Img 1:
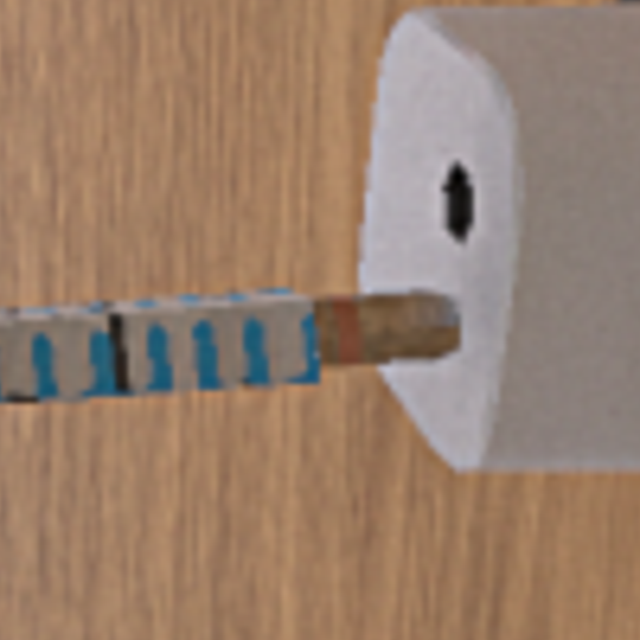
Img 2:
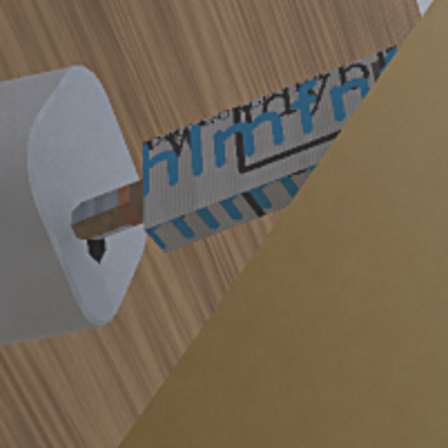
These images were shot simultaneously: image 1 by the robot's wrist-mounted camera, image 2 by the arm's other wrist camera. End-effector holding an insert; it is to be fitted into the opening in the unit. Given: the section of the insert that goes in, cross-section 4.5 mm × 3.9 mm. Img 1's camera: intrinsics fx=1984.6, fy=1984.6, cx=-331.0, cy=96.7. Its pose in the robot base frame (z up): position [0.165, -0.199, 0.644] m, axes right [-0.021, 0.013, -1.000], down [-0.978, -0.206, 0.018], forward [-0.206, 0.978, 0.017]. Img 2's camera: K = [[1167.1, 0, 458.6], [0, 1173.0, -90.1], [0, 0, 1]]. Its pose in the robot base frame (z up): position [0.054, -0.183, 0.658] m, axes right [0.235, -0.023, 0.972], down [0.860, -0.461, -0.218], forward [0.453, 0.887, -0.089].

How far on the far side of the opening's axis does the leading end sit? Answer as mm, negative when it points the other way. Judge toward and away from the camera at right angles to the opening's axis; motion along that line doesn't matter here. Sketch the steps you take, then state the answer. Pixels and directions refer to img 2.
Img 2: leading end at [77, 226], opening at [96, 239]
Img 1: leading end at [455, 322], opening at [458, 202]
Let g be the gap along the axis, d the offset away from img 2's camera, and s the offset downward in img 2
s ≈ -1.8 mm
In img 2 it looks -1.6 mm out along the axis: 0.91 g + 0.42 d = -1.6
In img 1 it looks 6.8 mm across the axis (down is positive): -0.81 d - 0.59 s = 6.8
Solving: g = 1.5 mm, d = -7.1 mm
Final answer: -7.1

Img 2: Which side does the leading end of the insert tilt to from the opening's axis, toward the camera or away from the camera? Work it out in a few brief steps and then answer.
If it were straight, the insert would be seen about 65° from end-on
It's seen about 67° from end-on
Its back end leans 67 - 65 = 2° away from the camera, so its leading end points toward the camera
Final answer: Toward

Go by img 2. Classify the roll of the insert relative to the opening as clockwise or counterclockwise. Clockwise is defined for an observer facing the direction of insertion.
Counterclockwise

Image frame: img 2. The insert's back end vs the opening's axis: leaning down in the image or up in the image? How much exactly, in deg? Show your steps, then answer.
Leading end at [77, 226]
20 mm back along its center line: [256, 157]
If it were straight, that would be at [262, 187]
The difference has a component of 31.0 px up in the image
At about 9.96 px/mm, that's 31.0 / 9.96 = 3.1 mm
Its back end leans asin(3.1 / 20) = 9° that way, so its leading end points down in the image
Final answer: 9° up

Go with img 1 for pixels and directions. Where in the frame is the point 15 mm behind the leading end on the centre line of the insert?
[185, 341]

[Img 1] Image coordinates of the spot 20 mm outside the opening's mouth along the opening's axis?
[115, 208]

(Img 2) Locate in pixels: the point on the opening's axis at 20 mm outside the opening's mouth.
[271, 203]

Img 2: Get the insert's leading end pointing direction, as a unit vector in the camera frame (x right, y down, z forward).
[-0.93, 0.36, 0.03]

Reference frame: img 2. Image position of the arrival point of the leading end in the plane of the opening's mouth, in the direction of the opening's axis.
[64, 228]

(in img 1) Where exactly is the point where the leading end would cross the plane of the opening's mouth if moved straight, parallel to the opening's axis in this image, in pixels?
[481, 321]

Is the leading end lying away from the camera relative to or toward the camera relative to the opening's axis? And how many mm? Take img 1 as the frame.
2.5 mm toward

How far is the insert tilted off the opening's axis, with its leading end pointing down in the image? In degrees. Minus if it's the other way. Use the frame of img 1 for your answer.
-4
